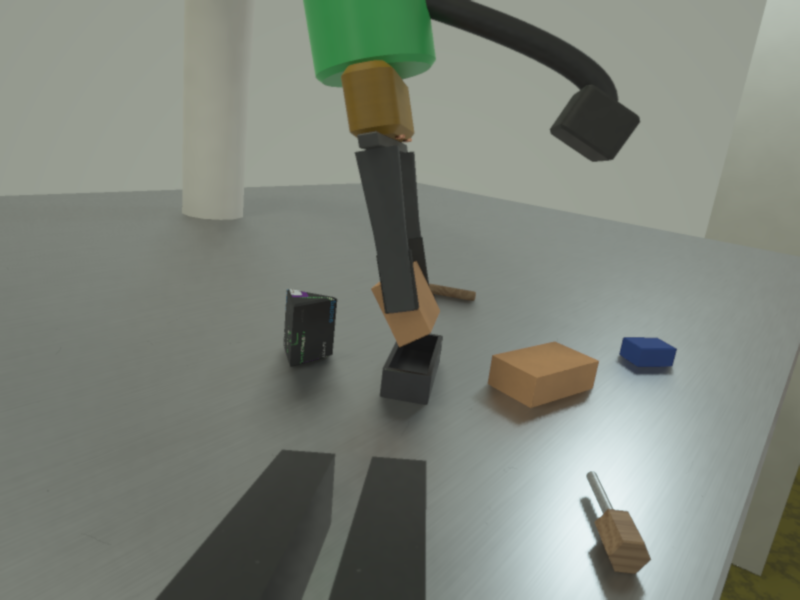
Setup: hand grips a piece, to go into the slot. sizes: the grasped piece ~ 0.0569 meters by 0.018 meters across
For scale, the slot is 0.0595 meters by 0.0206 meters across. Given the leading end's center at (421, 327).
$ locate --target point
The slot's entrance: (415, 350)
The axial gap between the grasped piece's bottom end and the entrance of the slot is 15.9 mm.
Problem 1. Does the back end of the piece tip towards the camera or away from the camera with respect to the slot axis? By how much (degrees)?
9° away

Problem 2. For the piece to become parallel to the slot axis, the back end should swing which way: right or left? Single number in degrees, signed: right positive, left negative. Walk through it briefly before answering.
Leading end at (421, 327)
10 mm back along its center line: (413, 311)
If it were straight, that would be at (423, 310)
The difference has a component of 9.9 px left
At about 1.83 px/mm, that's 9.9 / 1.83 = 5.4 mm
Its back end leans asin(5.4 / 10) = 33° that way, so its leading end points right
Answer: 33

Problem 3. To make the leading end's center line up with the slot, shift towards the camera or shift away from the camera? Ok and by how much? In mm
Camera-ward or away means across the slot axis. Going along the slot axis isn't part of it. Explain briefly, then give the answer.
Leading end at (421, 327), slot at (415, 350)
Gap along the axis ≈ 15.9 mm
Pushed straight in, it lands at (417, 354)
Its miss has a component of 3.5 px towards the camera
Scale that way ≈ 0.66 px/mm
Offset = 3.5 / 0.66 = 5.3 mm
Answer: 5.3 mm away

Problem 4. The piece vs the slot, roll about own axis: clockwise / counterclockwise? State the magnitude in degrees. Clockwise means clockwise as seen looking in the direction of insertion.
2° counterclockwise
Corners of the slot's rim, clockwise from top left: (405, 330), (438, 336), (426, 373), (388, 367)
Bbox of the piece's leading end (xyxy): [399, 311, 440, 347]
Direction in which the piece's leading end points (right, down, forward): [0.44, 0.90, 0.09]
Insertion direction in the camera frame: [-0.11, 0.95, 0.29]
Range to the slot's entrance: 34.7 cm
